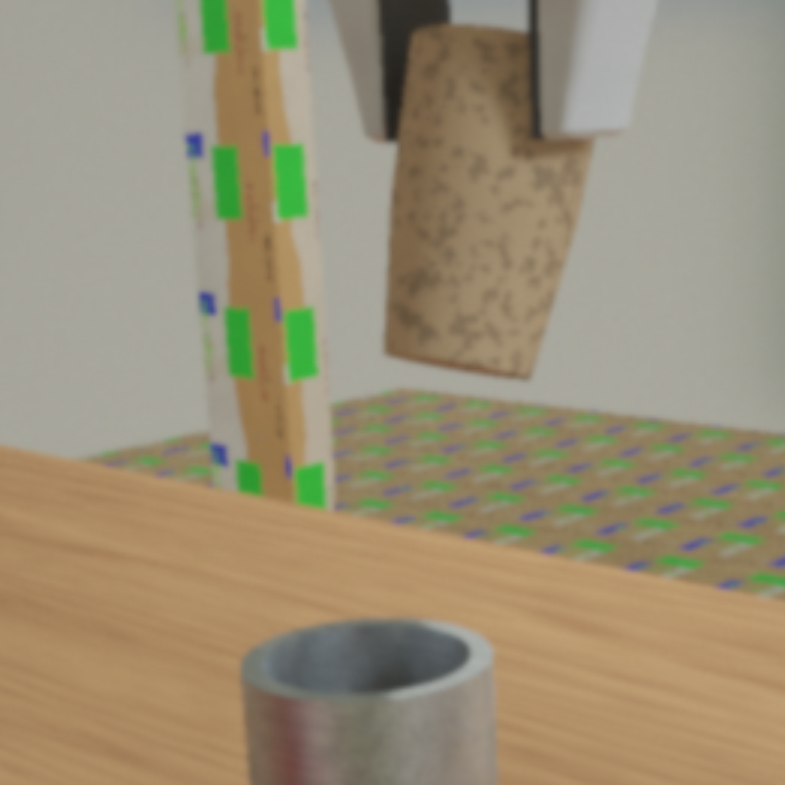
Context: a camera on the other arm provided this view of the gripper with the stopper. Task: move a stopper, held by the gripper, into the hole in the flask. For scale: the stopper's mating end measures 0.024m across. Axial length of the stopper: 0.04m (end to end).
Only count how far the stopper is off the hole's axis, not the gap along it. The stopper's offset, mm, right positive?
13 mm
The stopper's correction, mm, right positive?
-13 mm
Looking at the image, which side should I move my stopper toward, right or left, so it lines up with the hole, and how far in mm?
Left, 13 mm
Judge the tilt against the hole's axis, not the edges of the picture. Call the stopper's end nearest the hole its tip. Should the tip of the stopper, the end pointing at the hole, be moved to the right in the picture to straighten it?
Yes
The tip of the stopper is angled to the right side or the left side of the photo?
It is angled to the left side.
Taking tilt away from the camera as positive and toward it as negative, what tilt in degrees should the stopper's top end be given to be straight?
-12°
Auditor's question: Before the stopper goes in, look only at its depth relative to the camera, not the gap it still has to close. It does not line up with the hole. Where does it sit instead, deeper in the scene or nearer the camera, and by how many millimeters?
Deeper in the scene, 26 mm
